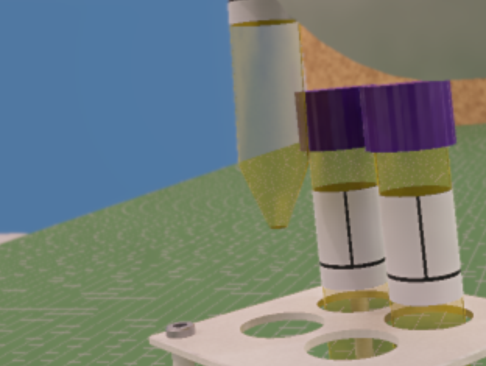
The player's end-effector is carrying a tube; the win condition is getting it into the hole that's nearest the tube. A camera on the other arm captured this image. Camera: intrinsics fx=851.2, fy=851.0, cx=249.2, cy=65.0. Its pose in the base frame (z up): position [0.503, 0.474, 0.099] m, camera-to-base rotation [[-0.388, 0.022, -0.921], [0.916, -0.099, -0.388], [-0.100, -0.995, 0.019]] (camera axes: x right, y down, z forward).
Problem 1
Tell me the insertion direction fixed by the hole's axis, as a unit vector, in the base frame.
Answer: [0.00, 0.00, -1.00]
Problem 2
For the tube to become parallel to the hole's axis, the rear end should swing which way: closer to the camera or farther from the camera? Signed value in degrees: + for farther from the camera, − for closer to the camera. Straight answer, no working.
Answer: -1
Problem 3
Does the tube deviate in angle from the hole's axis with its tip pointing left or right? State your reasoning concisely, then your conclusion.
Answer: Tip at (278, 227)
50 mm back along its center line: (263, 10)
If it were straight, that would be at (256, 11)
The difference has a component of 7.2 px right
At about 4.32 px/mm, that's 7.2 / 4.32 = 1.7 mm
Its rear end leans asin(1.7 / 50) = 2° that way, so its tip points left
Answer: Left
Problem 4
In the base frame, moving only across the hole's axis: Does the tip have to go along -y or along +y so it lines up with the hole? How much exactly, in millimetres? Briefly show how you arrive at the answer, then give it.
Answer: Move right ≈ -1.3 mm, along [-0.38, 0.93, 0.00]
Move farther from the camera ≈ 1.7 mm, along [-0.93, -0.38, 0.00]
y: -1.3 × 0.93 + 1.7 × -0.38 = -1.9 mm
Answer: -y, 1.9 mm
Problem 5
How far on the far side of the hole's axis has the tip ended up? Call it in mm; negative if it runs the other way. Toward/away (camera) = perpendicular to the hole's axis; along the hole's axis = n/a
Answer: -1.7
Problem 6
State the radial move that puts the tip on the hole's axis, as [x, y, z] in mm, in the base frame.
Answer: [-1.1, -1.9, 0.0]
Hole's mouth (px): (282, 324)
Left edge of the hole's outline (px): (239, 328)
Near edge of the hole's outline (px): (283, 337)
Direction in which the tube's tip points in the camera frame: [0.07, 1.00, -0.03]
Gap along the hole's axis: 22.7 mm
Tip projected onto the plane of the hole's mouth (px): (288, 326)
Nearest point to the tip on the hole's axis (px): (272, 226)
